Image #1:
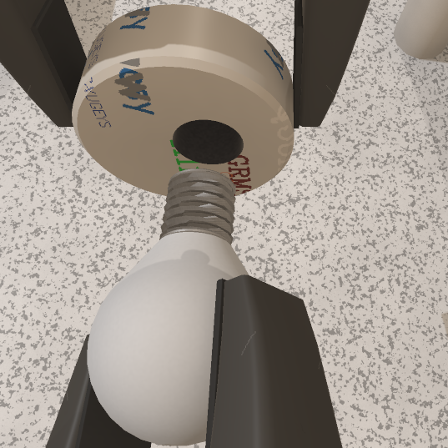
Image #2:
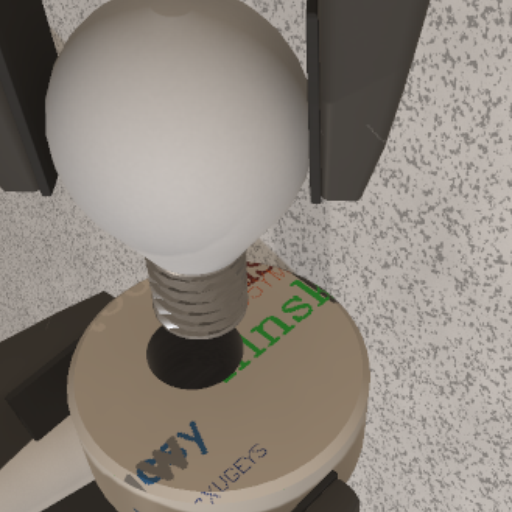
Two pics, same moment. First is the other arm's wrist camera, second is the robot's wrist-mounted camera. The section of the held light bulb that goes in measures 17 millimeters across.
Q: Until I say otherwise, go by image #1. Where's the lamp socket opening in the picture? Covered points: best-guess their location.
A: (208, 143)
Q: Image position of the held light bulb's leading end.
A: (202, 185)
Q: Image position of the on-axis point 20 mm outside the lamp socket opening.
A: (201, 210)
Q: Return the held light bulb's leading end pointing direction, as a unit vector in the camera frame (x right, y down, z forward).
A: [0.01, -0.87, 0.49]
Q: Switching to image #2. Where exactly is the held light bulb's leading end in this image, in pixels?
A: (201, 305)
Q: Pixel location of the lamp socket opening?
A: (195, 350)
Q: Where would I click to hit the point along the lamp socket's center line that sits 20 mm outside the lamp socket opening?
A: (183, 278)
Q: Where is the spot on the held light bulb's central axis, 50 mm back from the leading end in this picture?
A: (177, 57)
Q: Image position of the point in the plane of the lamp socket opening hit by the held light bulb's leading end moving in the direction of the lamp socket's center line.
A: (206, 345)
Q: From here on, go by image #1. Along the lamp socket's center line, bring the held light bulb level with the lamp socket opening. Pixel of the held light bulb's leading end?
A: (206, 148)
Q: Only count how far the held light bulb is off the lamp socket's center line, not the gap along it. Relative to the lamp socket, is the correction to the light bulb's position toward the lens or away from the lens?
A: Toward the lens
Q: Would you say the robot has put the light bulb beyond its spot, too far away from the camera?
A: Yes
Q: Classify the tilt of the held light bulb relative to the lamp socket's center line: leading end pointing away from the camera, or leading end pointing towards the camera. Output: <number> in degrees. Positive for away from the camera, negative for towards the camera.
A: -2
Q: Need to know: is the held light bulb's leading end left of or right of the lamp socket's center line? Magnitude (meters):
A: 0.000 m
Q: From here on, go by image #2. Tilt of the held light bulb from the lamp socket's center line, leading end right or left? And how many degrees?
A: Left, 2°
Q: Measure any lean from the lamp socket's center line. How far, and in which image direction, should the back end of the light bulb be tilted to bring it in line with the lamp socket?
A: 2° to the left
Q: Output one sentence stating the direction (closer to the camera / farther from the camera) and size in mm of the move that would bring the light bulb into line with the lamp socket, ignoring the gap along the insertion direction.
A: Move it 1 mm closer to the camera.
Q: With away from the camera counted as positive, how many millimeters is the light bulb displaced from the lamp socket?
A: 1 mm
